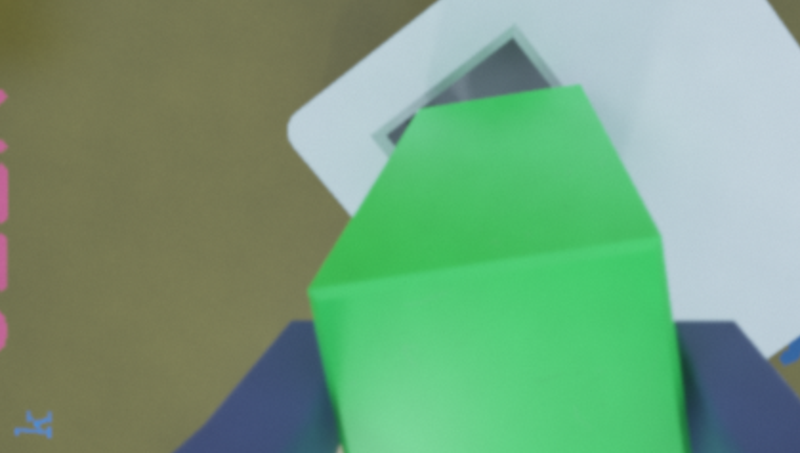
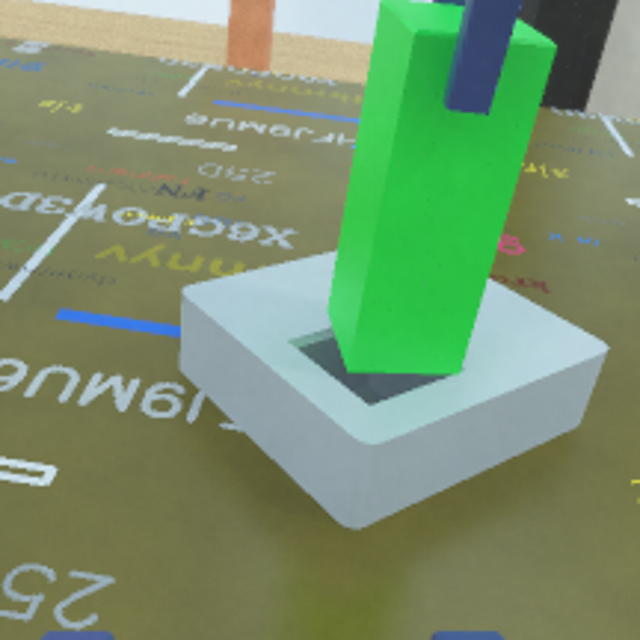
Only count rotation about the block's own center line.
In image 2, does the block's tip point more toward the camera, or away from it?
Away
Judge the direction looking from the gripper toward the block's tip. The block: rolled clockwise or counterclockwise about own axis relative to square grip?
Counterclockwise
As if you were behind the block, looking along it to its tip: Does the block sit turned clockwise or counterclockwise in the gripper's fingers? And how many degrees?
Counterclockwise, 9°
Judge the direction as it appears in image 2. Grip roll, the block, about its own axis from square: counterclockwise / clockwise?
Counterclockwise
